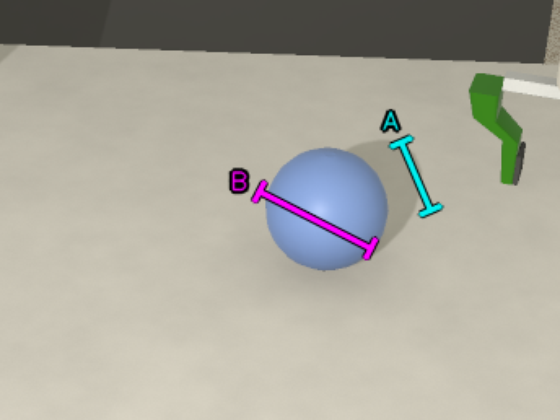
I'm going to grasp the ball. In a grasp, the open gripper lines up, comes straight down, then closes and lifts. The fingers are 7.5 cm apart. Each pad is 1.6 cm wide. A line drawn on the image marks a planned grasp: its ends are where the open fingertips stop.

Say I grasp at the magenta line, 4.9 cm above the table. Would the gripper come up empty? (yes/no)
yes
